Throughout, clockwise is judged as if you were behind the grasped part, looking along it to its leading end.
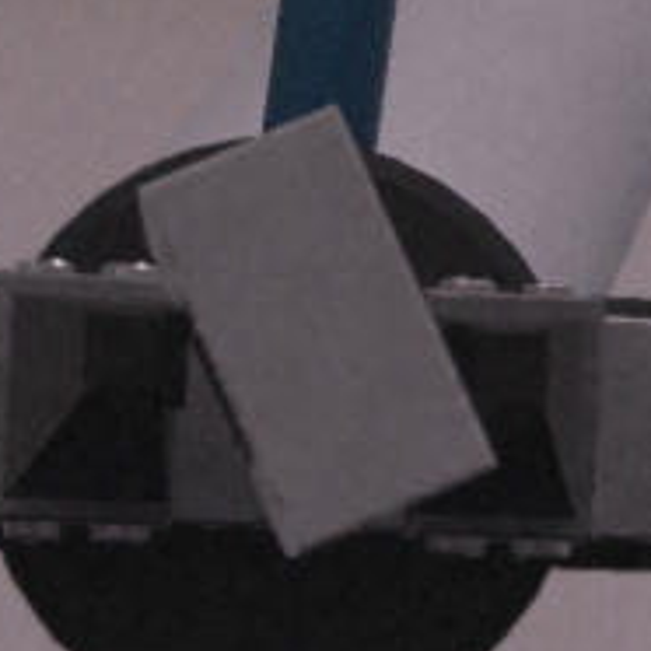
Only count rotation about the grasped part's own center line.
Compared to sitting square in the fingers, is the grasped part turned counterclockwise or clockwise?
clockwise
